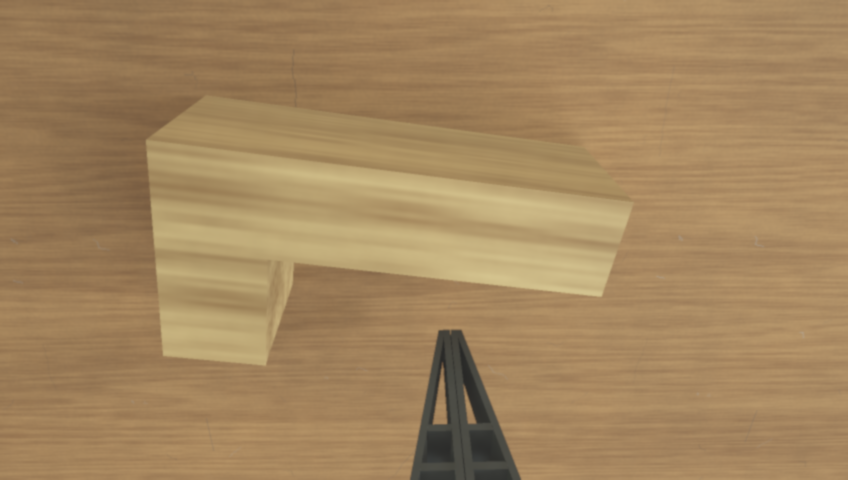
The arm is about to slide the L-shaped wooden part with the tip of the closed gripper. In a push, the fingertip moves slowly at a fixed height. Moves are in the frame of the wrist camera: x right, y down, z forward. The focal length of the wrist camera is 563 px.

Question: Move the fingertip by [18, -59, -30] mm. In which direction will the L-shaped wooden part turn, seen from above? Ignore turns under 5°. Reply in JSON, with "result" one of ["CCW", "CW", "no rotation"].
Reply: {"result": "CCW"}

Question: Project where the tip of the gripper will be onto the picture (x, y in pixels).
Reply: [547, 69]

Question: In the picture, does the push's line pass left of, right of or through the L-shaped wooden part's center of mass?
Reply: Right of it

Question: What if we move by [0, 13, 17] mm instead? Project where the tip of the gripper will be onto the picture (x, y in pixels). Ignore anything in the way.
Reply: [446, 377]
